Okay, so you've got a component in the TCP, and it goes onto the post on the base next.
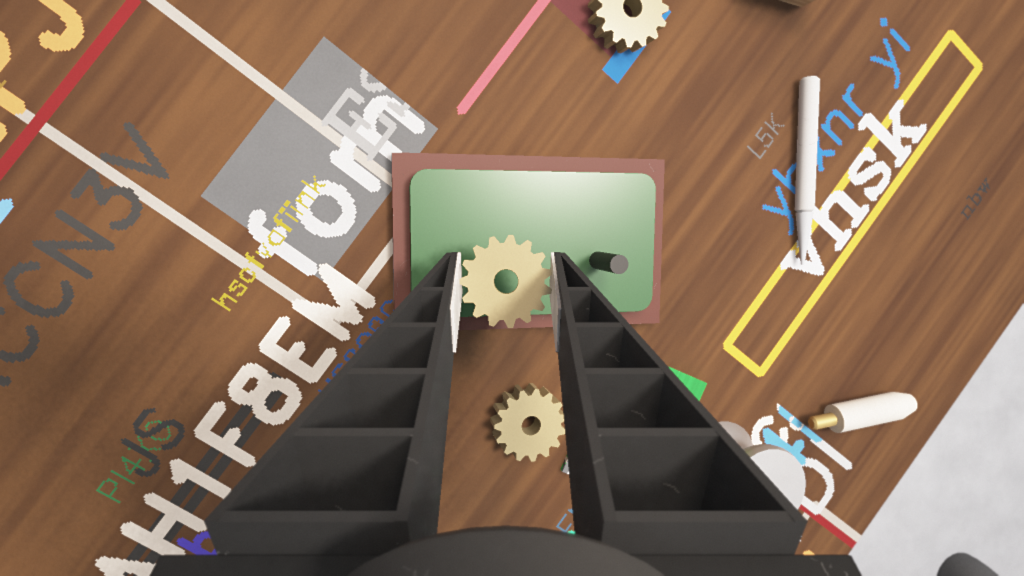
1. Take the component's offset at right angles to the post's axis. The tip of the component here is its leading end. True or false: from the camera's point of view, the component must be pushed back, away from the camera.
True
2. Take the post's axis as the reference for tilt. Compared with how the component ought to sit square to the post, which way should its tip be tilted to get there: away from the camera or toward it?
Toward it
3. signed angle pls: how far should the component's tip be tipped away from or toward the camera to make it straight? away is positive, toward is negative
-14°
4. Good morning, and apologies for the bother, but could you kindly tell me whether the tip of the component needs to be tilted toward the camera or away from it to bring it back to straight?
Toward
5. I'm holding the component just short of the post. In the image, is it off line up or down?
down
